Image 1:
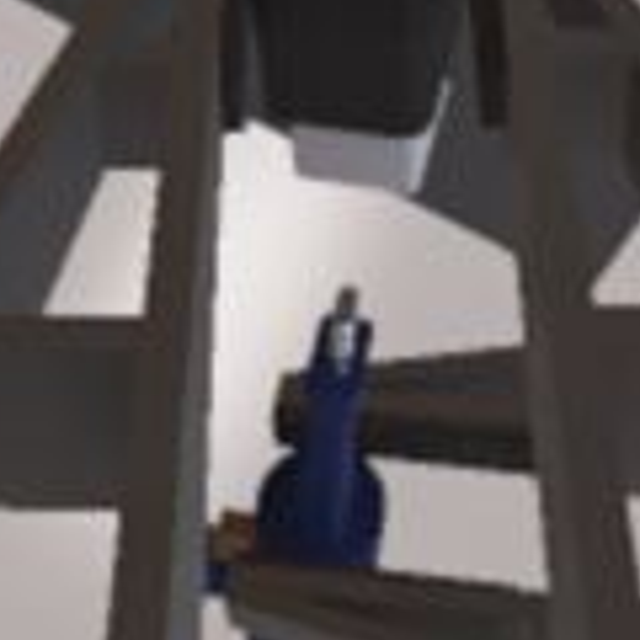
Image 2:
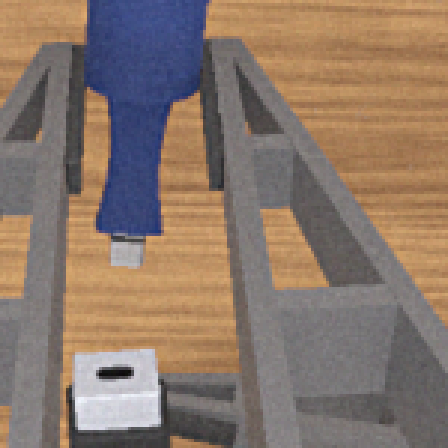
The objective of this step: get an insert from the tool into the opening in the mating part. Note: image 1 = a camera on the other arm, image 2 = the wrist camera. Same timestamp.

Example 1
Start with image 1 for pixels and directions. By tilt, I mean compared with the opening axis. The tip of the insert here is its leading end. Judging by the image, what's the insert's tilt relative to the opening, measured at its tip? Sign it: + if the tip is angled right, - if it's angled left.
9°
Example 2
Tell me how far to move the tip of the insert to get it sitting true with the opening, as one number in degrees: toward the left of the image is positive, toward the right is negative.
9°
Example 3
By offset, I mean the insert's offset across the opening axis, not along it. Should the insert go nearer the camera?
No
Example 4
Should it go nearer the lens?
No
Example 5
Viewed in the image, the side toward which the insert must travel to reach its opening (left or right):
Right
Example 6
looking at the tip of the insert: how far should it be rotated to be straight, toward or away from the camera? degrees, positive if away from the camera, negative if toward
-4°
